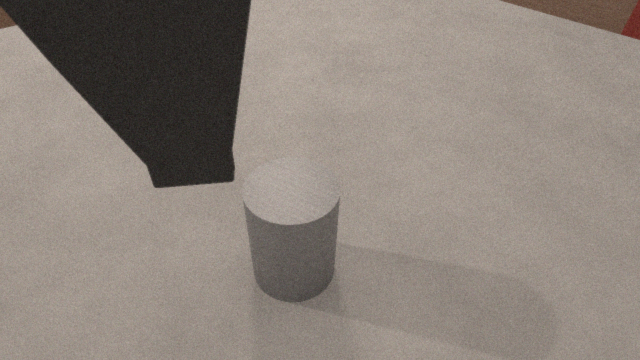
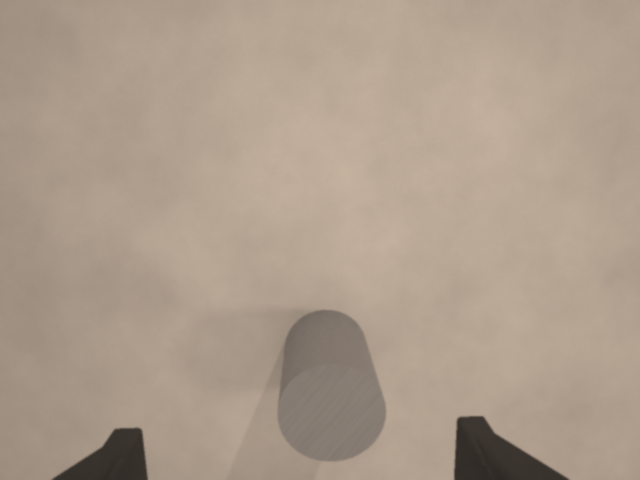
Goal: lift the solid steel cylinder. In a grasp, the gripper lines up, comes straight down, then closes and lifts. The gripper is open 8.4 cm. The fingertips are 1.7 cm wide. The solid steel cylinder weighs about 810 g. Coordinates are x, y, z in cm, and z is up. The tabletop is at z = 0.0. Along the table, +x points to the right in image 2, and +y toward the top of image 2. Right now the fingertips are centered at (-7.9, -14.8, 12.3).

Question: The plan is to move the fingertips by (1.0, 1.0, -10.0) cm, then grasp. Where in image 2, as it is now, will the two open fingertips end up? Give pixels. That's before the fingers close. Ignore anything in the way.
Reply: (238, 298) and (407, 294)

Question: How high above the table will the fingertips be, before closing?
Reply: 2.3 cm

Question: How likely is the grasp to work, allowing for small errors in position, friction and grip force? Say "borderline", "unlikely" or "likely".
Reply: unlikely

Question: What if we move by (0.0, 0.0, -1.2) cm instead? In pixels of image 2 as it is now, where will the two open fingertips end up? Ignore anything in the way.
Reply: (160, 431) and (441, 421)
